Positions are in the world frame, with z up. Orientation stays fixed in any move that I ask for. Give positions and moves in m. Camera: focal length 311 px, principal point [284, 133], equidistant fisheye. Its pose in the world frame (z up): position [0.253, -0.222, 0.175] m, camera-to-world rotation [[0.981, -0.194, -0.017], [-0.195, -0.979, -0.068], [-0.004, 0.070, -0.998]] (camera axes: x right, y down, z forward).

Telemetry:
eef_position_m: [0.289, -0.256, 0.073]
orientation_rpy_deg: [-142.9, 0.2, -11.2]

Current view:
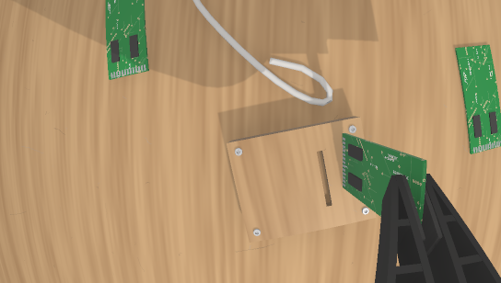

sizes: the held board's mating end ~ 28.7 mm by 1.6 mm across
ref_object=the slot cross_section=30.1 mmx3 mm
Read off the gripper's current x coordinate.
0.289 m

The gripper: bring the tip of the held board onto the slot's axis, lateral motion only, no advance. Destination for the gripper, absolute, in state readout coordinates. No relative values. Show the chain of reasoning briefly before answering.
Now at [0.289, -0.256, 0.073]
Move by [-0.011, -0.008, 0.000]
x: 0.289 - 0.011 = 0.278
y: -0.256 - 0.008 = -0.264
z: 0.073 + 0.000 = 0.073
=> [0.278, -0.264, 0.073]
